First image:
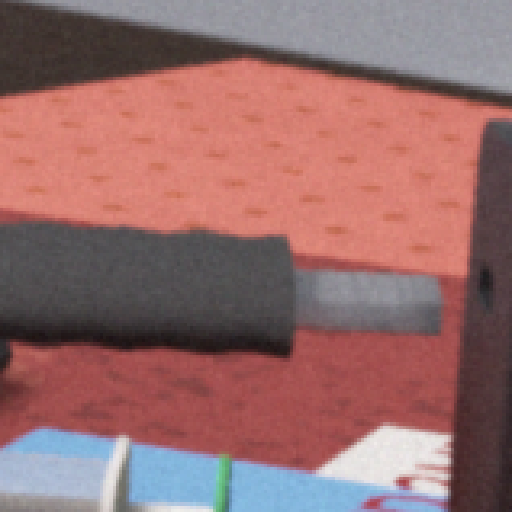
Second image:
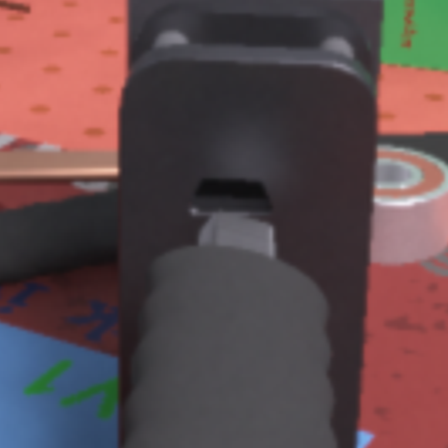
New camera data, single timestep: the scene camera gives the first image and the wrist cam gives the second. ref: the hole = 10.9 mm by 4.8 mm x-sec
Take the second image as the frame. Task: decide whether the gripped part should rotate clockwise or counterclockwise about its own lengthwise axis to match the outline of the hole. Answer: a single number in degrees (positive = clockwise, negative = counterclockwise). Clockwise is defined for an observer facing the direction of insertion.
-14.5
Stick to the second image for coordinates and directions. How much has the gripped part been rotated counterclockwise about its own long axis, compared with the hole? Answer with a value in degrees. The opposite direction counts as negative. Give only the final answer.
-14.5
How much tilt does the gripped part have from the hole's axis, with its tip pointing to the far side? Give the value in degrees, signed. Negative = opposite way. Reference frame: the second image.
0.7
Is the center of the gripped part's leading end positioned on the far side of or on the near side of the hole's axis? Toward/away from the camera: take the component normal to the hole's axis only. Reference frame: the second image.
Far side
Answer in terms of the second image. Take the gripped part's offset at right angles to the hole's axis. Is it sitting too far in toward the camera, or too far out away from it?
Too far out away from it
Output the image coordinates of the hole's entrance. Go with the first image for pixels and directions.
[485, 287]
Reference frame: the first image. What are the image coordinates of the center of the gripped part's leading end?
[438, 303]
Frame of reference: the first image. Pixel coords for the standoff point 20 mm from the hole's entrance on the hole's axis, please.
[324, 280]
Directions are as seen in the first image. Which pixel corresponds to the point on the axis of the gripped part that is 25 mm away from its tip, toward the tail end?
[236, 293]
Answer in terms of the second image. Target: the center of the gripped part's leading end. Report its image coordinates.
[240, 230]
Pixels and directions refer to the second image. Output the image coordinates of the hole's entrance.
[231, 196]
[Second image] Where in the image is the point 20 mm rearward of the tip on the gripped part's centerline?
[237, 302]
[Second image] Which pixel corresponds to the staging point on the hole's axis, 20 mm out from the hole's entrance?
[224, 265]
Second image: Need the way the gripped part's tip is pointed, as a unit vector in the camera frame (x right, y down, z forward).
[-0.05, -0.34, 0.94]
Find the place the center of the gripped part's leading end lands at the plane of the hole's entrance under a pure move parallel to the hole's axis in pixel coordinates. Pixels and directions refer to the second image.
[242, 210]
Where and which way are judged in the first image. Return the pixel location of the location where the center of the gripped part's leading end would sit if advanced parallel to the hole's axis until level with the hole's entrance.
[486, 305]
